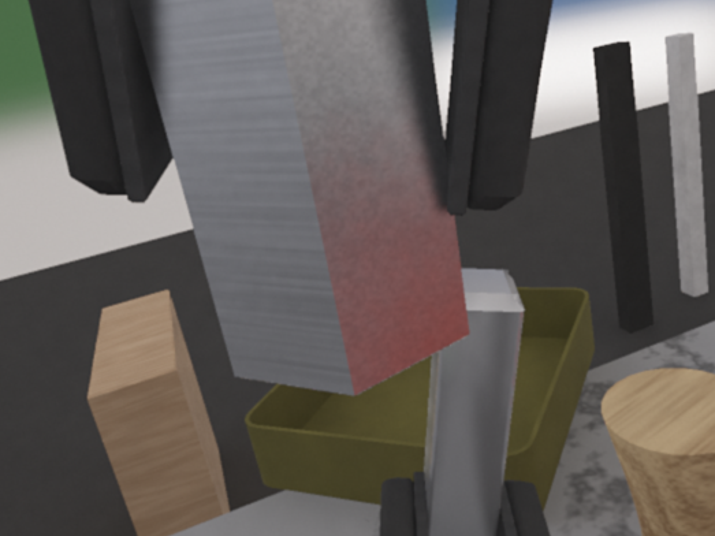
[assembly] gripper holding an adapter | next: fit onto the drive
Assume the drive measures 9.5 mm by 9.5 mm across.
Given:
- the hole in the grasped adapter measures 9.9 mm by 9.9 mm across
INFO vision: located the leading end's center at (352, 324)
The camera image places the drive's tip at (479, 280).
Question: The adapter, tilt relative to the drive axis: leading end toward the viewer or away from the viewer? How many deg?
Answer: Away, 1°
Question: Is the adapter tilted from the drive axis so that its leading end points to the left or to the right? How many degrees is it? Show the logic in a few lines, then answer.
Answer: Leading end at (352, 324)
20 mm back along its center line: (310, 116)
If it were straight, that would be at (357, 114)
The difference has a component of 45.6 px to the left
At about 11.9 px/mm, that's 45.6 / 11.9 = 3.8 mm
Its tail end leans asin(3.8 / 20) = 11° that way, so its leading end points to the right
So: Right, 11°
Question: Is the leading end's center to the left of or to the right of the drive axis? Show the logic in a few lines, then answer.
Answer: Leading end at (352, 324), drive at (479, 280)
Gap along the axis ≈ 2.9 mm
Pushed straight on, it lands at (351, 351)
Its miss has a component of 121.8 px to the left
Scale that way ≈ 9.31 px/mm
Offset = 121.8 / 9.31 = 13.1 mm
So: Left
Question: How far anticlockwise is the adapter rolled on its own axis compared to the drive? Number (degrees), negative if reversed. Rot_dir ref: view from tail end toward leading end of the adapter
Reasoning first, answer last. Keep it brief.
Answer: Across its leading end, its midline runs from (257, 314) to (462, 336)
Matched to the drive, that would run from (237, 340) to (469, 308)
So it's rolled about 26° clockwise
So: -26
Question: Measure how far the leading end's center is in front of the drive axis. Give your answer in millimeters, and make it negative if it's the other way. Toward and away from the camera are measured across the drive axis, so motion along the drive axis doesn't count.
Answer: 17.6
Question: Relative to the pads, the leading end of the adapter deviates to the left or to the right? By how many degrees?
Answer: Right, 11°
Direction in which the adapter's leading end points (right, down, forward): [0.14, 0.92, 0.36]
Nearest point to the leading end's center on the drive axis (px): (482, 257)
